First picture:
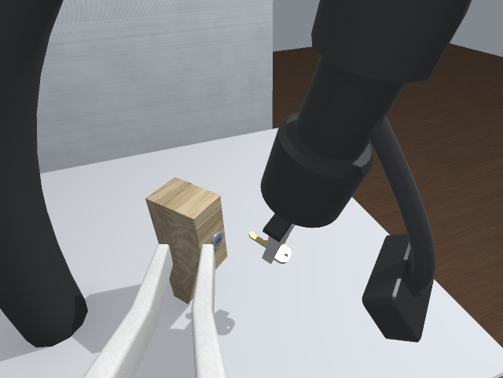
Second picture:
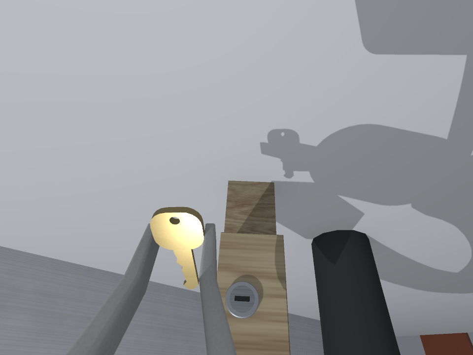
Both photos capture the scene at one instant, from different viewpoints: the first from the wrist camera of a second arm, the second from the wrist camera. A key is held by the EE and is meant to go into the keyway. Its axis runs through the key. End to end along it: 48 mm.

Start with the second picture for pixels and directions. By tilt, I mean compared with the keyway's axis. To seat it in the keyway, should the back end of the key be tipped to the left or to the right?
right
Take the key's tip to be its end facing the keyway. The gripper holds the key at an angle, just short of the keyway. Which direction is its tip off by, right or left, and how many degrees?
Right, 3 degrees
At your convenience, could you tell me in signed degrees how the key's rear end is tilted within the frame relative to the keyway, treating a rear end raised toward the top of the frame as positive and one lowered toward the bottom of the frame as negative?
+20°
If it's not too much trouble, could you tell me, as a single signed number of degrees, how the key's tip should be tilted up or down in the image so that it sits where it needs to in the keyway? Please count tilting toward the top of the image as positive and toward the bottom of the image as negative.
+20°
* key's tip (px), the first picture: (249, 233)
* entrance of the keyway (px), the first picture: (218, 240)
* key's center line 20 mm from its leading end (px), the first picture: (265, 243)
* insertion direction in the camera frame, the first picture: [-0.85, -0.29, 0.44]
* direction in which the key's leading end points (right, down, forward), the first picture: [-0.84, -0.51, 0.17]
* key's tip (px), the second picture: (191, 286)
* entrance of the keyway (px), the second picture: (242, 298)
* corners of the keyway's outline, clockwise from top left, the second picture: (234, 295), (249, 296), (249, 301), (234, 301)
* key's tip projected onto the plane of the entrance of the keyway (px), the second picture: (197, 297)
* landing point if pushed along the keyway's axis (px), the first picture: (231, 225)
